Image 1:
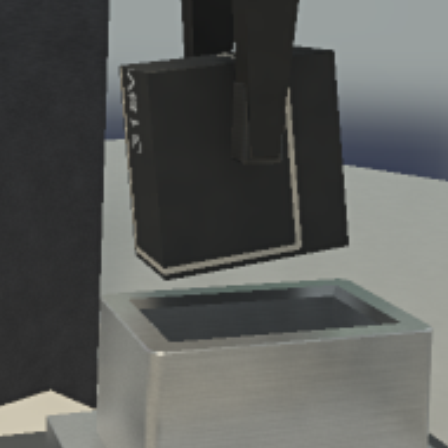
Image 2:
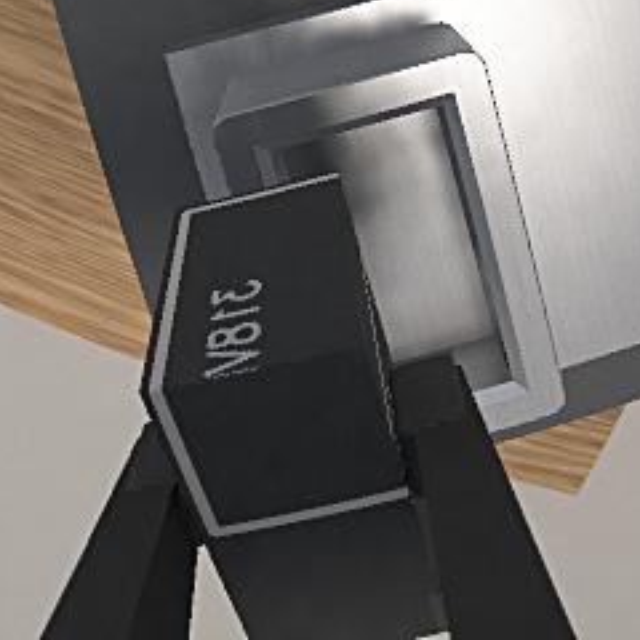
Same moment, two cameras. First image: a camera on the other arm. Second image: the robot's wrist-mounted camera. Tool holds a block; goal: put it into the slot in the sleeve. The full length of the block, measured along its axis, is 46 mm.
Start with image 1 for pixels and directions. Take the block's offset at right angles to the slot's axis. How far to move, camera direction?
14.6 mm toward the camera.
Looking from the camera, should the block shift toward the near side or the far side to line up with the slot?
Near side
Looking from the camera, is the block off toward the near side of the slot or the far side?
Far side
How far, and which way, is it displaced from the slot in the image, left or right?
5.2 mm left
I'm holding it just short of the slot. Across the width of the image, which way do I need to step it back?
To the right.
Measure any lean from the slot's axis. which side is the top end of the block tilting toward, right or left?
left
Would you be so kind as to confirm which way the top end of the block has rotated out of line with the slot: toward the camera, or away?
Toward
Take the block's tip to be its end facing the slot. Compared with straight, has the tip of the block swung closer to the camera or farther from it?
farther
